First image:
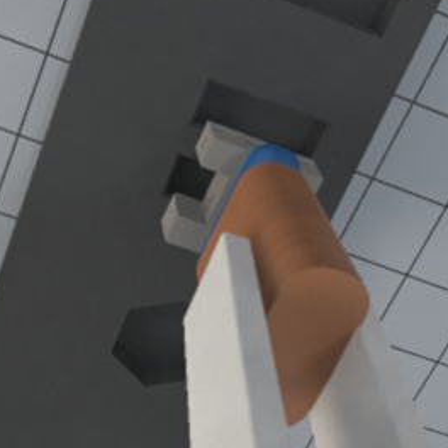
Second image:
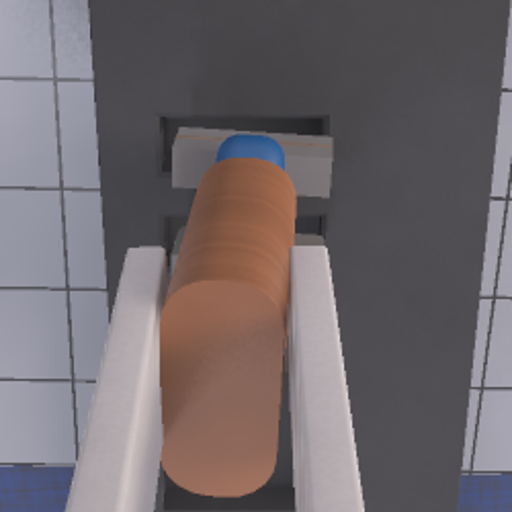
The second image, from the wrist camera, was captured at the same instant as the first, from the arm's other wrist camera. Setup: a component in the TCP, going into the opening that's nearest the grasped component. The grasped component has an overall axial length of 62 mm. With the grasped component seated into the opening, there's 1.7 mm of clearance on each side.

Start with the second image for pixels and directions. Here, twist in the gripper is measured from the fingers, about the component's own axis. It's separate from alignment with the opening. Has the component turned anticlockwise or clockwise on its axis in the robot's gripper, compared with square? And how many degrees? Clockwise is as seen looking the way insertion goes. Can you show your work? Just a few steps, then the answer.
Across its tip, its midline runs from (183, 195) to (323, 204)
Square in the fingers, that would run from (183, 199) to (323, 201)
So it's rolled about 3° clockwise
Answer: clockwise, 3°

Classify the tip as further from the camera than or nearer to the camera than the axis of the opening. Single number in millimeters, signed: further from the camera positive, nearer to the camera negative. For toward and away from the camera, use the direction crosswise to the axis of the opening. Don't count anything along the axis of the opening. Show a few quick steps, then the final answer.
The second image: tip at (253, 200), opening at (242, 196)
The first image: tip at (235, 188), opening at (245, 160)
Let g be the gap along the axis, d the offset away from the second image's camera, and s the offset to the right in the second image
s ≈ 1.9 mm
In the second image it looks 0.6 mm out along the axis: 0.38 g + 0.93 d - 0.01 s = 0.6
In the first image it looks 5.4 mm out along the axis: 0.38 g - 0.73 d - 0.57 s = 5.4
Solving: g = 10.3 mm, d = -3.5 mm
Answer: -3.5
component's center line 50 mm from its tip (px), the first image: (281, 311)
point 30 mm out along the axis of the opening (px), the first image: (260, 216)
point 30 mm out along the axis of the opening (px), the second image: (240, 269)
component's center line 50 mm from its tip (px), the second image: (228, 346)
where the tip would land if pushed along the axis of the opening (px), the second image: (253, 177)
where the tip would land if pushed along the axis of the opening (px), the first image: (231, 170)

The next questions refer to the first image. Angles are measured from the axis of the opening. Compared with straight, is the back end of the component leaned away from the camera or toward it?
Away from the camera

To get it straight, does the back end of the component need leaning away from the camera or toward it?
Toward the camera
